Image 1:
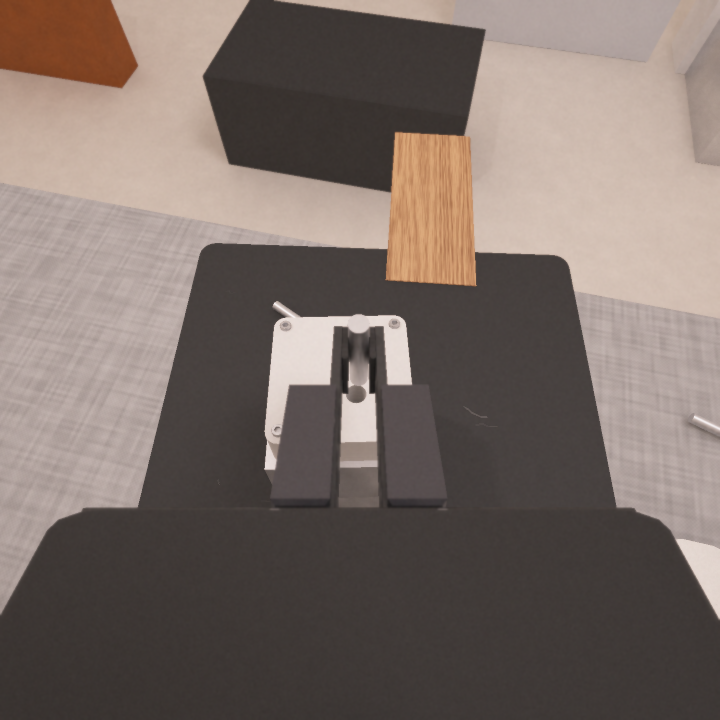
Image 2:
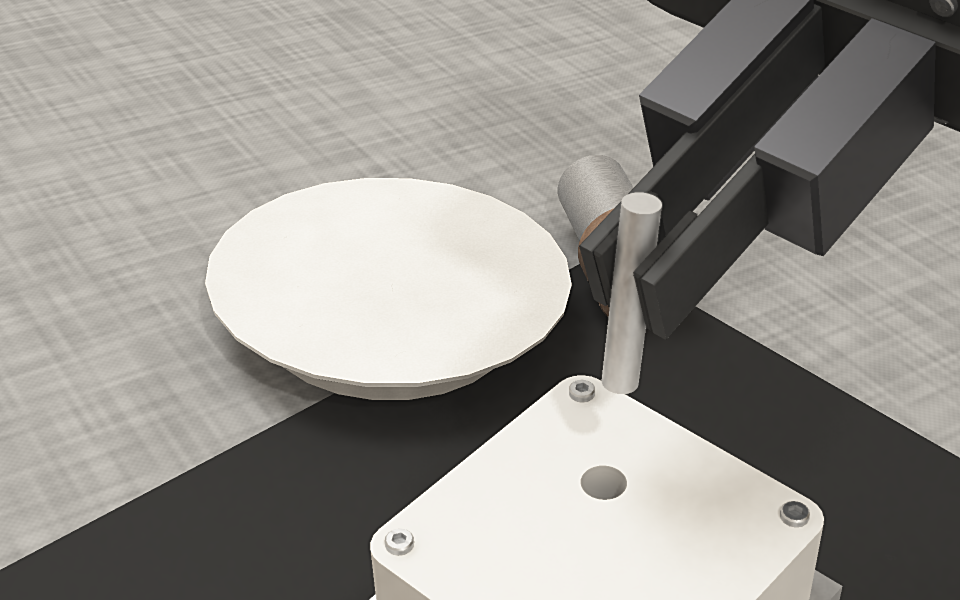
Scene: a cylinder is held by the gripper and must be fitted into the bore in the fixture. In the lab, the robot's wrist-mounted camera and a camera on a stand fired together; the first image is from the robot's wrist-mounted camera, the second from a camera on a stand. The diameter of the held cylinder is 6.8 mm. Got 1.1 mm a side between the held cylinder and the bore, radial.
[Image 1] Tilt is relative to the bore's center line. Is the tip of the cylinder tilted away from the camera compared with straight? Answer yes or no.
yes
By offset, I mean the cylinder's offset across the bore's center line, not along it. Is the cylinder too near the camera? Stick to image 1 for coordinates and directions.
Yes
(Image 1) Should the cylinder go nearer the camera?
No
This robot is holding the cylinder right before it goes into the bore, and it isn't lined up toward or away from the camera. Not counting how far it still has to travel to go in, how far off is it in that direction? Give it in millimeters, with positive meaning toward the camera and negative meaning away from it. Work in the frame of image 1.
+5 mm
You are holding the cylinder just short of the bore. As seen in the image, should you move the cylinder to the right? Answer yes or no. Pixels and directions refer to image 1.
No
